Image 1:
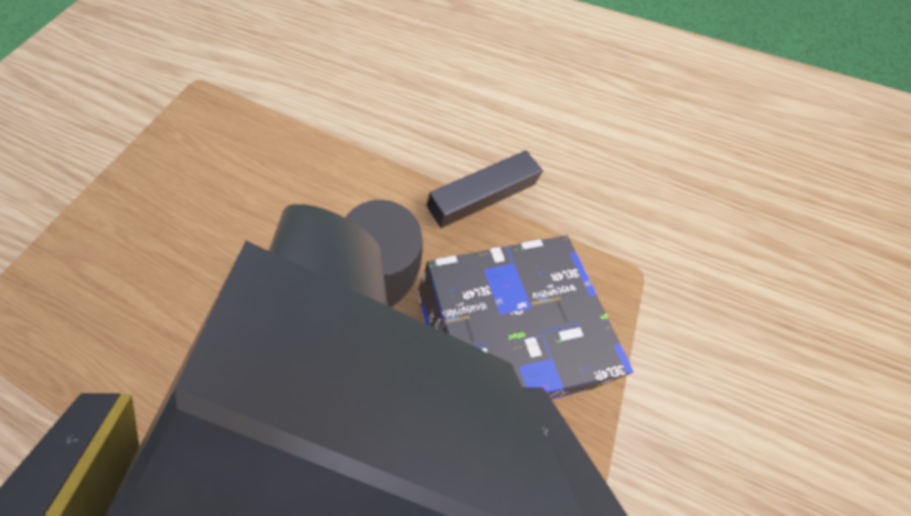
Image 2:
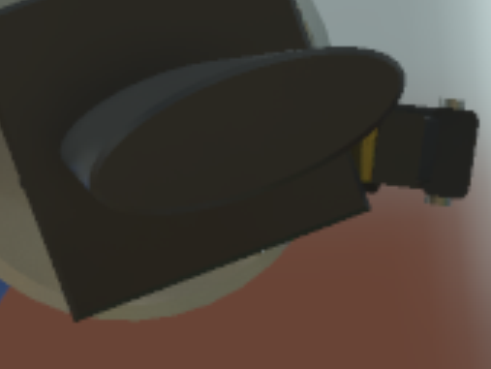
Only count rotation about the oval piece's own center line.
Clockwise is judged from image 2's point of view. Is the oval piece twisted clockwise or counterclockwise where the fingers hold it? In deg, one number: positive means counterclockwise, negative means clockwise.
+28

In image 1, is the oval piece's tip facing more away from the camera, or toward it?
Away

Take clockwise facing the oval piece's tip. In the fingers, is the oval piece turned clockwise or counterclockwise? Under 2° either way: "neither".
Counterclockwise

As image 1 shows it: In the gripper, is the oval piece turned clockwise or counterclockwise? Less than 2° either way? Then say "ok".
Clockwise

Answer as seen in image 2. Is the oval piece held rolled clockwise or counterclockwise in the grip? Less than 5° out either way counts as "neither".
Counterclockwise
